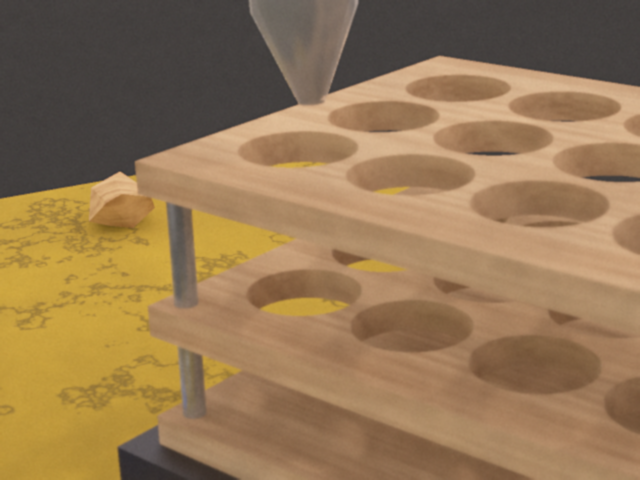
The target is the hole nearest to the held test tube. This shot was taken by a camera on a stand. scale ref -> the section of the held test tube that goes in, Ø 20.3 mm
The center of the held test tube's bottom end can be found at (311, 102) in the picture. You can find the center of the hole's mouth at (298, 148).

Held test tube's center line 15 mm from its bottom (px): (305, 24)
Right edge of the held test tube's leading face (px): (325, 101)
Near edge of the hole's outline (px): (298, 167)
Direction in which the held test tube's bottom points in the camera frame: [0.08, 0.95, 0.31]
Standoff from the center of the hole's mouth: 9.9 mm
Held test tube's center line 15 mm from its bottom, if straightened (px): (309, 25)
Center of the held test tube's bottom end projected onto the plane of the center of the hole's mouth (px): (313, 151)

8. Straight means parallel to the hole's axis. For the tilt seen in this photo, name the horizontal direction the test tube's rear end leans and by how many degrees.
Left, 2.5°

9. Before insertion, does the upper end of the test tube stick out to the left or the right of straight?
left

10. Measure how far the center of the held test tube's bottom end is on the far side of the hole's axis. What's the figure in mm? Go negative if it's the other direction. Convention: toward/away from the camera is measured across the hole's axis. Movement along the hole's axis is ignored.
-2.4

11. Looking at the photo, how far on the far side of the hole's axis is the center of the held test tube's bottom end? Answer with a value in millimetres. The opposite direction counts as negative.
-2.4

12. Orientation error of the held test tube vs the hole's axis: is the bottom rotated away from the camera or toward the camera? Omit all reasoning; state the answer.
Toward
